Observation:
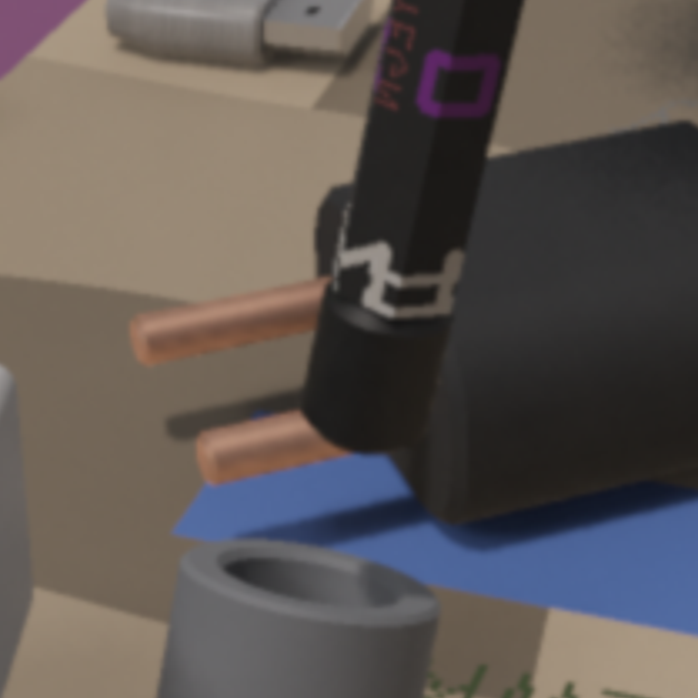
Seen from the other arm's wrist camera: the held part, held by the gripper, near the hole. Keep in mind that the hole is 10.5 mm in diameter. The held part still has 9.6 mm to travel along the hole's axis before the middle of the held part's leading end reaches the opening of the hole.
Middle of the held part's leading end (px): [360, 431]
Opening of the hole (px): [312, 576]
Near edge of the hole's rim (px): [308, 599]
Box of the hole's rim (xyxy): [225, 549, 400, 604]
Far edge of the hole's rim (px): [317, 555]
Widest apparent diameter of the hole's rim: 178 px
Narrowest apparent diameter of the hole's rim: 45 px
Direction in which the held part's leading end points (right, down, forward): [-0.21, 0.84, 0.51]
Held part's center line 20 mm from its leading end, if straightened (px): [427, 78]
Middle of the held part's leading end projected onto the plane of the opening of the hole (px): [329, 592]
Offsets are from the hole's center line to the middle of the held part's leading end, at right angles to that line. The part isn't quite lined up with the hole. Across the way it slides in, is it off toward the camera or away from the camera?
toward
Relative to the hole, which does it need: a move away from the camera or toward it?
away
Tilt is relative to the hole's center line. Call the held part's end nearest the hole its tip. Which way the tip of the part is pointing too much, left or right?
It points too much to the left.
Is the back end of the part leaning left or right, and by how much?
Right, 2°
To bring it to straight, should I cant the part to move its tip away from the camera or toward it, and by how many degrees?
Tip toward the camera, 18°
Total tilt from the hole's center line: 18 deg
